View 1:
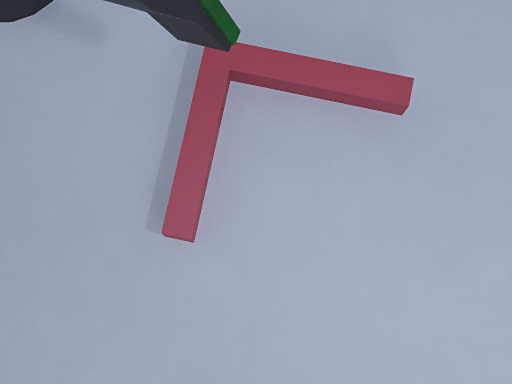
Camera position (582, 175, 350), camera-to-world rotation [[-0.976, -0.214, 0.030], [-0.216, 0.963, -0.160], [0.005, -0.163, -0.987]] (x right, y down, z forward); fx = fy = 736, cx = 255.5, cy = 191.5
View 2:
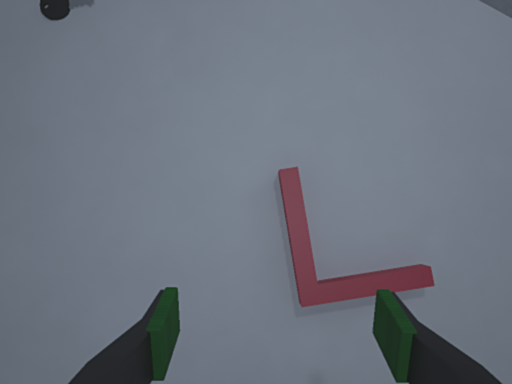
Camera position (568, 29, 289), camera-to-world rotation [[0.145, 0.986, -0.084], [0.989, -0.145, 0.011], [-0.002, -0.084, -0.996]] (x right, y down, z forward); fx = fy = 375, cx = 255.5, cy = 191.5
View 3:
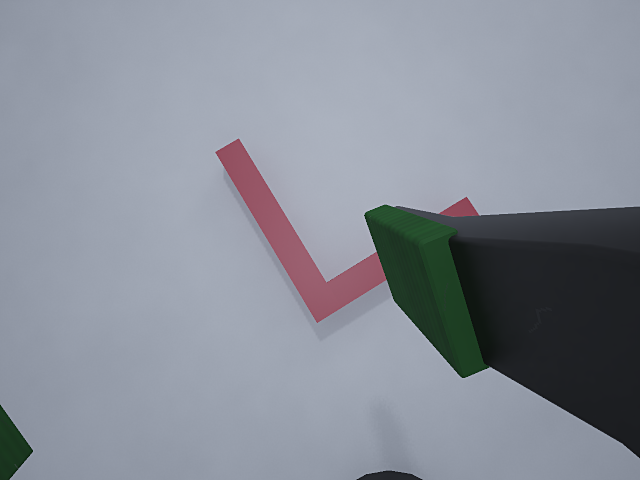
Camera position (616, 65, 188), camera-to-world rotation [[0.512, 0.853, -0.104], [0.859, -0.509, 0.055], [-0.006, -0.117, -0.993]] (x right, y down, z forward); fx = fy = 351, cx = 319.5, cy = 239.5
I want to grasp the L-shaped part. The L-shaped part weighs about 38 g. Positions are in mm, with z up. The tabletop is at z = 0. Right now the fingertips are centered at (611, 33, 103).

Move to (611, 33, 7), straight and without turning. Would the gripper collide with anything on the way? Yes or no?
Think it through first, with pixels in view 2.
Path of the gripper's tip: (276, 310) to (269, 280)
Height above the table: 103 mm to 7 mm
After 84 mm, a finger hits the L-shaped part at (337, 298).
Answer: Yes

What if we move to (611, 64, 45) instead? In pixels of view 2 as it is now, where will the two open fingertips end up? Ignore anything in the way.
(245, 281) and (393, 282)

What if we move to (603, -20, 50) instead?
(110, 290) and (261, 291)

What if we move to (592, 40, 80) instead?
(196, 262) and (367, 264)

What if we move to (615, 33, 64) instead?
(193, 301) and (354, 302)

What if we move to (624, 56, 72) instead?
(234, 314) and (401, 316)

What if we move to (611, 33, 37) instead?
(200, 286) and (342, 287)
